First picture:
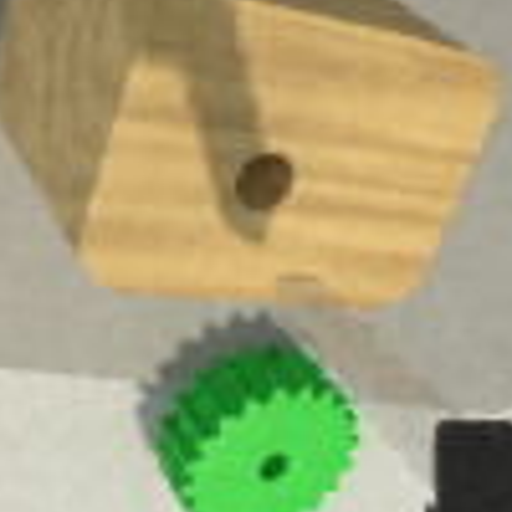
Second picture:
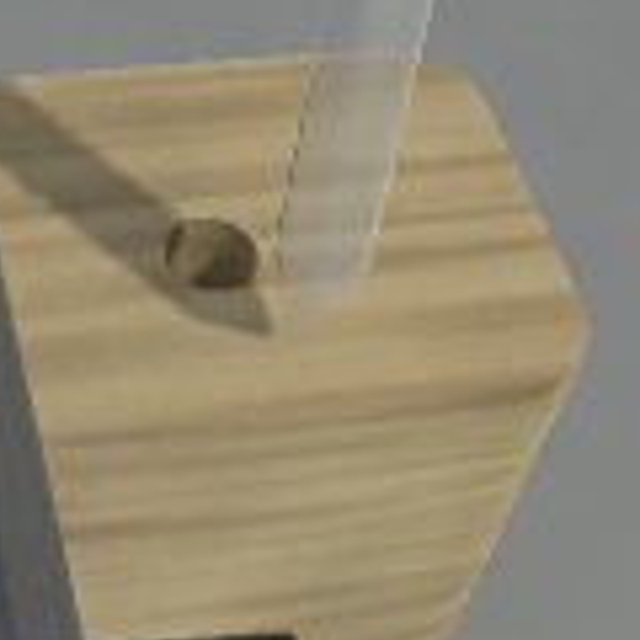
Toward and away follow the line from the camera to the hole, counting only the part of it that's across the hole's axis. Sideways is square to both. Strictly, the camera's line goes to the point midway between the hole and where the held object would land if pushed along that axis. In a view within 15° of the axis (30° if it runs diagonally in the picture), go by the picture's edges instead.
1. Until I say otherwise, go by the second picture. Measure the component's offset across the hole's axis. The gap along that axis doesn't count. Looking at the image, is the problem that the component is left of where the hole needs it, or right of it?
It's right of it.

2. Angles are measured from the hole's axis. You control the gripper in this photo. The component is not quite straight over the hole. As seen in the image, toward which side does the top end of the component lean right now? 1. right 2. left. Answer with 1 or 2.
2

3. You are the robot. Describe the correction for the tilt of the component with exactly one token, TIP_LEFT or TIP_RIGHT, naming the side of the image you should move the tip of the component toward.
TIP_LEFT

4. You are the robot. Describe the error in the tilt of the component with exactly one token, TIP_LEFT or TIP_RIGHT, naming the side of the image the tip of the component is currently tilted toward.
TIP_RIGHT

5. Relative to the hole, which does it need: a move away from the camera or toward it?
away

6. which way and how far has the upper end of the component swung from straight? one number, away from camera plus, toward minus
+3°

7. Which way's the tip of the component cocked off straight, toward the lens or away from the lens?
Toward
